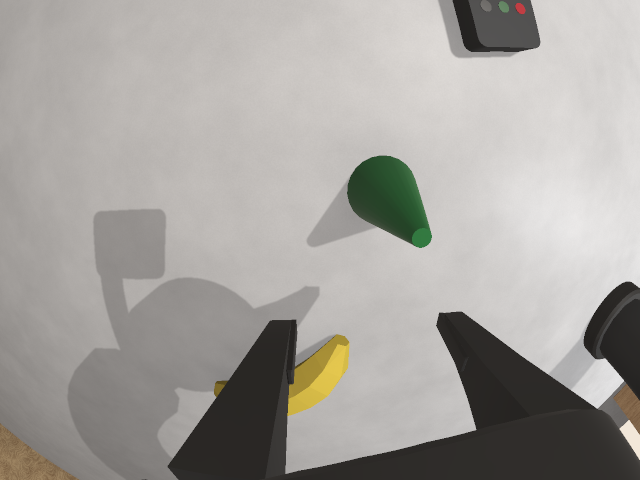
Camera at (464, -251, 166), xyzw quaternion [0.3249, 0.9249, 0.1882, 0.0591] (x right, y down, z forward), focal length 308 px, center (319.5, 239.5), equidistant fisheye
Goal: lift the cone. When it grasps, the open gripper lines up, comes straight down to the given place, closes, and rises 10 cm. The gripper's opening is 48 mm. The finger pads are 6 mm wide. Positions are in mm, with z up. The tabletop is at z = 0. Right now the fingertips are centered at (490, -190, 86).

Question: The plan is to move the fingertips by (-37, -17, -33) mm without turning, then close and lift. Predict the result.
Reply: The fingers miss it, and close on air.
